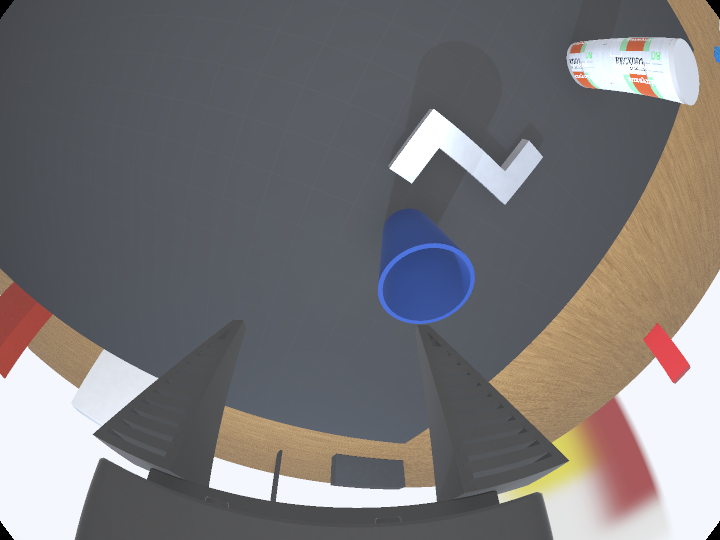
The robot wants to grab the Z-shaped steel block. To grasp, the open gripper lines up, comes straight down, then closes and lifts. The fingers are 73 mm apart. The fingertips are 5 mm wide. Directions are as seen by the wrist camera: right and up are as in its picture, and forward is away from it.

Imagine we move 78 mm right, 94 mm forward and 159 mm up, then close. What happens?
It slips out as the fingers close.
